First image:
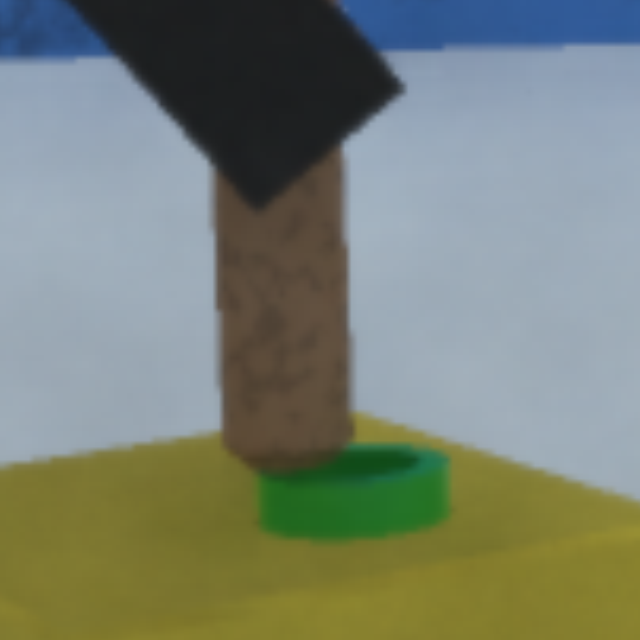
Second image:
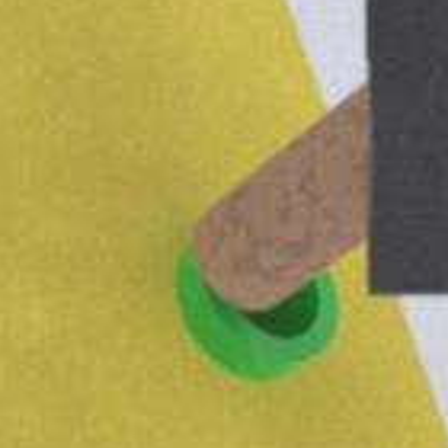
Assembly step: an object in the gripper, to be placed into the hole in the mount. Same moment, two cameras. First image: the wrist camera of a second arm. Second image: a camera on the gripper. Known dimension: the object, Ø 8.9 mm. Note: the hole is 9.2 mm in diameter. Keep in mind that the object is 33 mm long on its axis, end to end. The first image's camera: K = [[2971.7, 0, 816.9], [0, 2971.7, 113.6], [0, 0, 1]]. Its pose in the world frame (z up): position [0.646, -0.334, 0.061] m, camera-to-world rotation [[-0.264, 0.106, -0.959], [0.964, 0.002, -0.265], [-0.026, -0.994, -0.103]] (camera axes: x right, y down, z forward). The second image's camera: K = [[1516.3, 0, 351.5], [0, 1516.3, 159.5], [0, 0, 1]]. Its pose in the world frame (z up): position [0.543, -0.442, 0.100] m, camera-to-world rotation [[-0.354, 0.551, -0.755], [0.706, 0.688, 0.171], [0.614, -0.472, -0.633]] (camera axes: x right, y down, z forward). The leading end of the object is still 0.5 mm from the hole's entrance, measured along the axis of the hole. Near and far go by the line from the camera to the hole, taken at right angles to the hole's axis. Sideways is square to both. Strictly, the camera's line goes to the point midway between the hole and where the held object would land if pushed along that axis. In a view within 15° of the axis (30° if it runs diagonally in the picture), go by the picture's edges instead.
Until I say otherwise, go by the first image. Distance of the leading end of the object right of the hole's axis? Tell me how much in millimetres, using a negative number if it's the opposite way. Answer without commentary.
-4

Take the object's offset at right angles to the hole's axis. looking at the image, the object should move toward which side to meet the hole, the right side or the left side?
the right side
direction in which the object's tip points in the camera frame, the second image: [-0.62, 0.47, 0.63]
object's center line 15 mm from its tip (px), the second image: (351,173)
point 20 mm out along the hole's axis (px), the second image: (438,163)
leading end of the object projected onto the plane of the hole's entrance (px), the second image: (226,268)
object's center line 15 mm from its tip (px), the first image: (280,244)
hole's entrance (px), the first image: (353,463)
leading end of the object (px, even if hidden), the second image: (229,265)

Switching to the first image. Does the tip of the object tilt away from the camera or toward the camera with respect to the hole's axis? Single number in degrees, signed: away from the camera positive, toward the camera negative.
0

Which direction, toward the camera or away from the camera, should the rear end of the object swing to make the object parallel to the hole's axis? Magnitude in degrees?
0 degrees
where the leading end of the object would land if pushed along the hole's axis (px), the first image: (289,468)
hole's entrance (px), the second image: (272,284)
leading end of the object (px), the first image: (289,461)
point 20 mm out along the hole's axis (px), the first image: (340,174)
